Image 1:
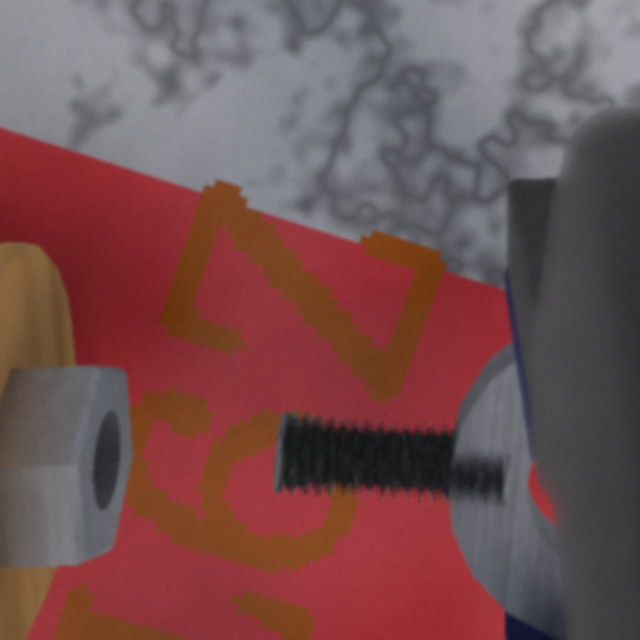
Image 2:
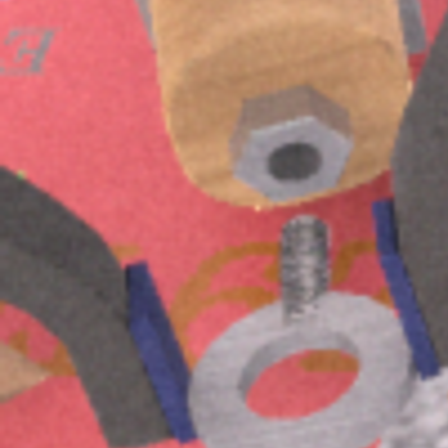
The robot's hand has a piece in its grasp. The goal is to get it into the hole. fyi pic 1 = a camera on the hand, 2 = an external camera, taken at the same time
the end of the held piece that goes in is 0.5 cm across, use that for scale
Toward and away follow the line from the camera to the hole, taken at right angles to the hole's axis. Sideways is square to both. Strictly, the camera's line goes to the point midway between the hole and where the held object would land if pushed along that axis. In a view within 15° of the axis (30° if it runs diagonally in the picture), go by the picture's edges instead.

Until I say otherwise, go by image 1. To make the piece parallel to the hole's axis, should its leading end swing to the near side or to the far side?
Far side
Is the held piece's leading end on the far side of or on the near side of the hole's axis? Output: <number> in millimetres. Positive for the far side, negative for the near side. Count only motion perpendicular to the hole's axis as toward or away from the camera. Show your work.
Image 1: leading end at [278, 451], hole at [107, 459]
Image 2: leading end at [305, 231], hole at [294, 162]
Let g be the gap along the axis, d the offset away from image 1's camera, and s the offset downward in image 1
s ≈ -0.1 mm
In image 1 it looks 10.3 mm out along the axis: 0.96 g + 0.27 d = 10.3
In image 2 it looks 7.3 mm out along the axis: 0.68 g + 0.66 d - 0.3 s = 7.3
Solving: g = 10.7 mm, d = -0.1 mm
Final answer: -0.1
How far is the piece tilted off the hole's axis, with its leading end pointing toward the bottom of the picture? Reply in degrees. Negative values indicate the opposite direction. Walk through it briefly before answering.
Leading end at [278, 451]
10 mm back along its center line: [436, 462]
If it were straight, that would be at [436, 445]
The difference has a component of 16.7 px toward the bottom of the picture
At about 17.23 px/mm, that's 16.7 / 17.23 = 1.0 mm
Its back end leans asin(1.0 / 10) = 6° that way, so its leading end points toward the top of the picture
Final answer: -6
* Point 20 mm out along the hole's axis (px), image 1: [424, 447]
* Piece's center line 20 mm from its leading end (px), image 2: [303, 370]
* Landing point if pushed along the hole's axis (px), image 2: [294, 162]
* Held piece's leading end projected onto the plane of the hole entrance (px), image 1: [107, 458]
